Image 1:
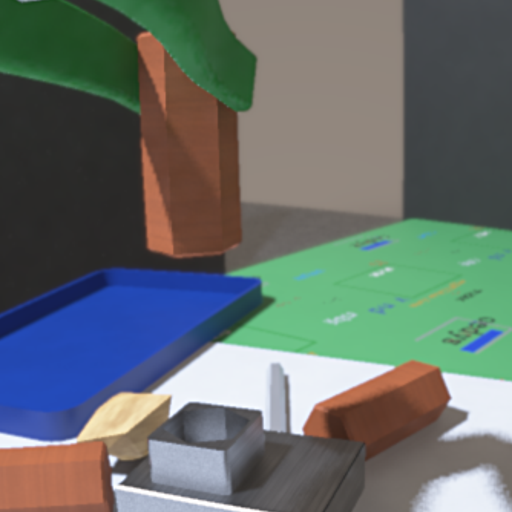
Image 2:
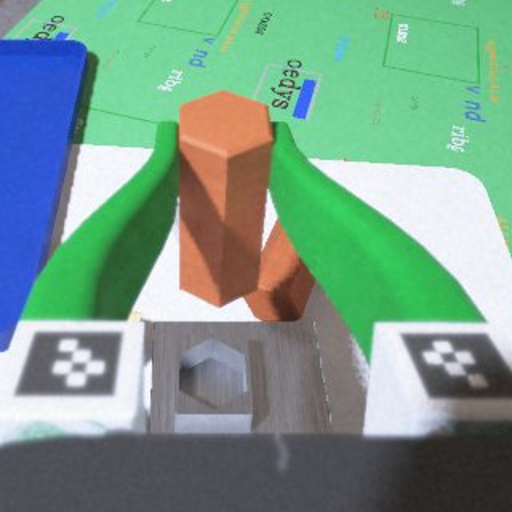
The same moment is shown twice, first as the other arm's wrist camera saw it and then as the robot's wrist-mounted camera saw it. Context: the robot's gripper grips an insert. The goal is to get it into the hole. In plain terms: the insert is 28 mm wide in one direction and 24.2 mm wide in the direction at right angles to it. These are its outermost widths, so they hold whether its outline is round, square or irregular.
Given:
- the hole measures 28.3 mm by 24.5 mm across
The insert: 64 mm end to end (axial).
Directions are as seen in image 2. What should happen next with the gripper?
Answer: It's lined up and straight, so slide it straight in.
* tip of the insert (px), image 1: (195, 248)
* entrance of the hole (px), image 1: (206, 424)
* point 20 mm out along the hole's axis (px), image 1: (202, 365)
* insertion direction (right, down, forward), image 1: [0.02, 0.94, 0.34]
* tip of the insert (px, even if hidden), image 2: (217, 273)
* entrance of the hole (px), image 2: (212, 372)
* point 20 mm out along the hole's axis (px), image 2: (214, 340)
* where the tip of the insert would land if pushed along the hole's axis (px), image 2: (212, 372)
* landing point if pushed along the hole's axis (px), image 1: (206, 424)
